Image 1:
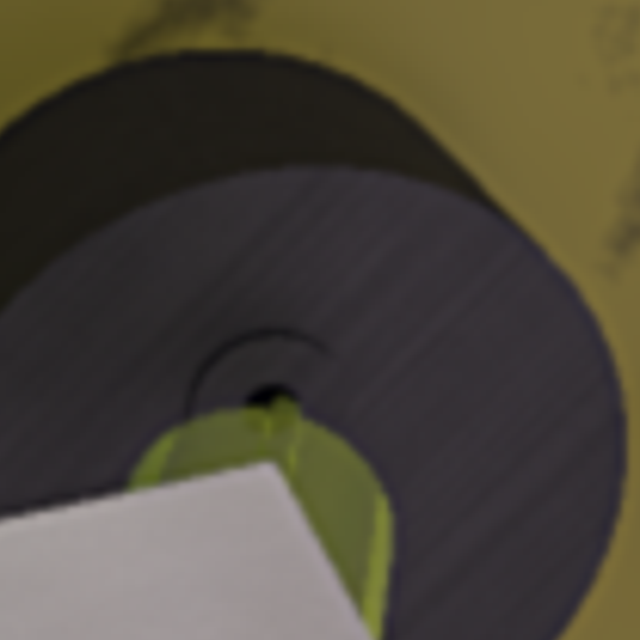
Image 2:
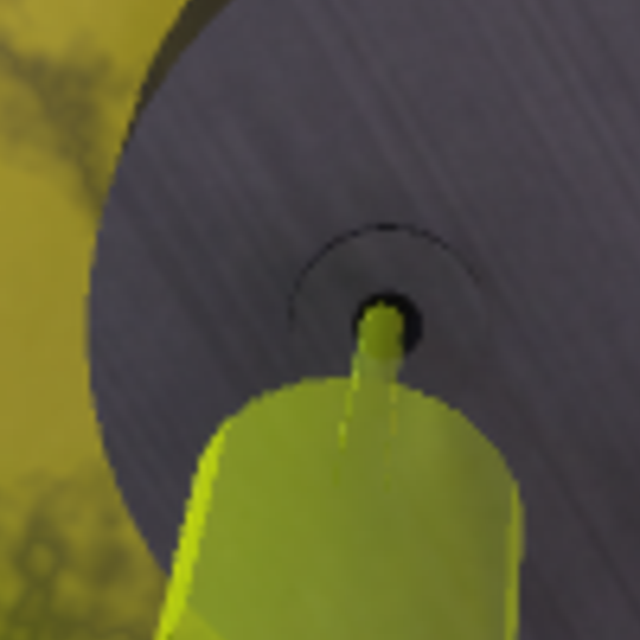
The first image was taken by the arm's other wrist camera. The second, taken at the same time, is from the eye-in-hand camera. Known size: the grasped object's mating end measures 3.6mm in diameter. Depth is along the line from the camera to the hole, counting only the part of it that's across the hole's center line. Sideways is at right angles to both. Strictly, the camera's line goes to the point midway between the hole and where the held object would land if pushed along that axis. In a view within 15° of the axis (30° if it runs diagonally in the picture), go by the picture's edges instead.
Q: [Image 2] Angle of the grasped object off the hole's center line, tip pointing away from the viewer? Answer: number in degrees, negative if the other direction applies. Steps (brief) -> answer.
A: Tip at [382, 322]
30 mm back along its center line: [345, 584]
If it were straight, that would be at [408, 448]
The difference has a component of 131.1 px away from the viewer
At about 15.48 px/mm, that's 131.1 / 15.48 = 8.5 mm
Its back end leans asin(8.5 / 30) = 16° that way, so its tip points toward the viewer
=> -16
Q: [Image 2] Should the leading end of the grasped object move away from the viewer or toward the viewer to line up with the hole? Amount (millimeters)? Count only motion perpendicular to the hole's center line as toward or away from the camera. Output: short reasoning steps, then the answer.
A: Image 2: tip at [382, 322], hole at [387, 326]
Image 1: tip at [286, 413], hole at [270, 409]
Let g be the gap along the axis, d the offset away from image 2's camera, and s the offset to the right in image 2
s ≈ -0.3 mm
In image 2 it looks -0.4 mm out along the axis: 0.26 g + 0.97 d = -0.4
In image 1 it looks 1.0 mm out along the axis: 0.49 g + 0.02 d + 0.87 s = 1.0
Solving: g = 2.6 mm, d = -1.1 mm
=> away, 1.1 mm
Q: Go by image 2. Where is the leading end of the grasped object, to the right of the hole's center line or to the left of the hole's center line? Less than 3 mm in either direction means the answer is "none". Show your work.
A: Tip at [382, 322], hole at [387, 326]
Gap along the axis ≈ 2.5 mm
Pushed straight in, it lands at [381, 313]
Its miss has a component of 4.0 px to the left
Scale that way ≈ 13.52 px/mm
Offset = 4.0 / 13.52 = 0.3 mm
=> none
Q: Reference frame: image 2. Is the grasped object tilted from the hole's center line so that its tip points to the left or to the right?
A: right
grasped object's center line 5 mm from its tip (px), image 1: [280, 437]
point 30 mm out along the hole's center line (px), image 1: [359, 576]
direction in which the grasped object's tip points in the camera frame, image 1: [0.15, -0.31, 0.94]
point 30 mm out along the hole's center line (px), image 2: [414, 450]
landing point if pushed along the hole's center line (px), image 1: [279, 401]
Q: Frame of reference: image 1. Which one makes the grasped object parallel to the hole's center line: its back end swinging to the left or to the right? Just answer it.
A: right
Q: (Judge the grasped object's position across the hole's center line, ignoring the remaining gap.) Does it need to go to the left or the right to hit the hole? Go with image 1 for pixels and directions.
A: left
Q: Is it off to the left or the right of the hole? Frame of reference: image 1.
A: right
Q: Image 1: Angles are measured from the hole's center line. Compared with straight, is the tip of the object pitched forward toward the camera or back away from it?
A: The tip is pitched back away from the camera.
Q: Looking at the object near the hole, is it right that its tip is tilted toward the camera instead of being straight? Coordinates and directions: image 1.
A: No
